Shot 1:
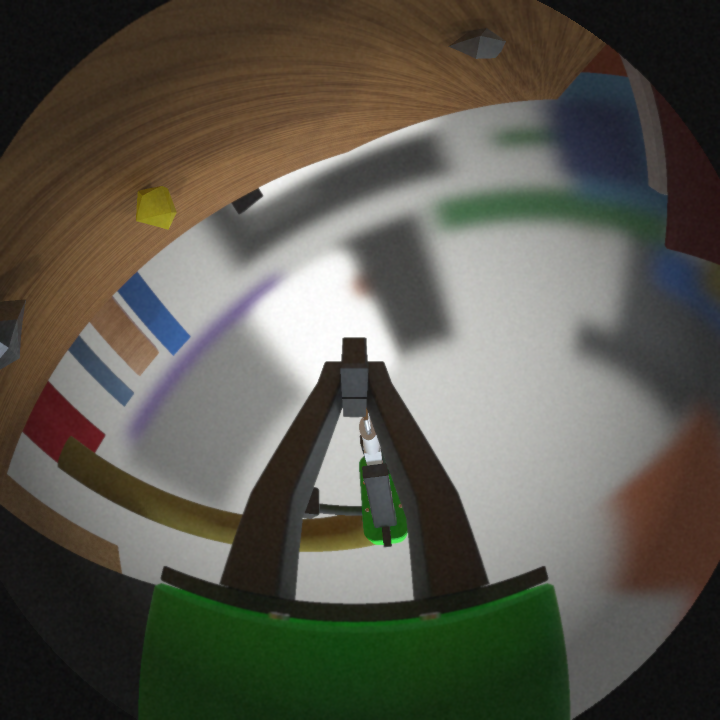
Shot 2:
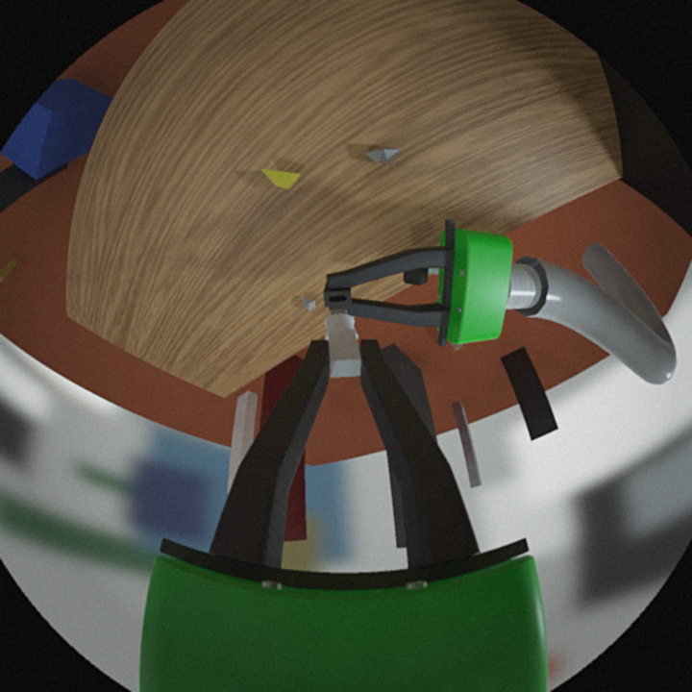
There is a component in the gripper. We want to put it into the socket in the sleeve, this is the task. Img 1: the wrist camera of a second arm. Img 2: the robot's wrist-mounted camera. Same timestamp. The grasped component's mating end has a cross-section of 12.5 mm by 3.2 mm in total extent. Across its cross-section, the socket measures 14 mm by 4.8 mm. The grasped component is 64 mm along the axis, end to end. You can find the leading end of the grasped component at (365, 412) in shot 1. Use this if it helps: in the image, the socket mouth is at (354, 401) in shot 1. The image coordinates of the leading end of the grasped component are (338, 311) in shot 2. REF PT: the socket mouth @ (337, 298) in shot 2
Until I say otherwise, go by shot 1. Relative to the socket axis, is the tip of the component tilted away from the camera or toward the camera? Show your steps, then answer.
Tip at (365, 412)
50 mm back along its center line: (373, 453)
If it were straight, that would be at (363, 450)
The difference has a component of 3.3 px toward the camera
At about 1.17 px/mm, that's 3.3 / 1.17 = 2.8 mm
Its rear end leans asin(2.8 / 50) = 3° that way, so its tip points away from the camera
Answer: Away

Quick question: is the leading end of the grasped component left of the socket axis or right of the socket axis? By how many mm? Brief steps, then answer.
Tip at (365, 412), socket at (354, 401)
Gap along the axis ≈ 11.0 mm
Pushed straight in, it lands at (366, 401)
Its miss has a component of 11.5 px right
Scale that way ≈ 1.78 px/mm
Offset = 11.5 / 1.78 = 6.5 mm
Answer: 6.5 mm right

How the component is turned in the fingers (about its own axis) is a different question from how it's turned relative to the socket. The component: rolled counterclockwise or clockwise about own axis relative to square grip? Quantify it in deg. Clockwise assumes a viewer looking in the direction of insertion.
0 degrees

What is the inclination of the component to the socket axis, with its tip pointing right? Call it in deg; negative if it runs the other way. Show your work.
Tip at (365, 412)
50 mm back along its center line: (373, 453)
If it were straight, that would be at (363, 450)
The difference has a component of 10.4 px right
At about 1.33 px/mm, that's 10.4 / 1.33 = 7.8 mm
Its rear end leans asin(7.8 / 50) = 9° that way, so its tip points left
Answer: -9

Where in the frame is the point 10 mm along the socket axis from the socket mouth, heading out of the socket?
(354, 411)

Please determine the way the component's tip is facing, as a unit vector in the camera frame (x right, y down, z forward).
[-0.15, -0.74, -0.66]

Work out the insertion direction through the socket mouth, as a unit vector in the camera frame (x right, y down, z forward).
[0.00, -0.70, -0.71]

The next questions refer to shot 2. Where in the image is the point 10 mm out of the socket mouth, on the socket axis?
(337, 302)

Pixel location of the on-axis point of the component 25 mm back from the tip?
(340, 329)

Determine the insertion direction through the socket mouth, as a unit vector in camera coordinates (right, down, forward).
[0.00, -0.49, 0.87]

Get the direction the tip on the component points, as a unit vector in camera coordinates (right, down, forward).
[-0.07, -0.61, 0.79]

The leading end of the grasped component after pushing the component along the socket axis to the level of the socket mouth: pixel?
(338, 306)
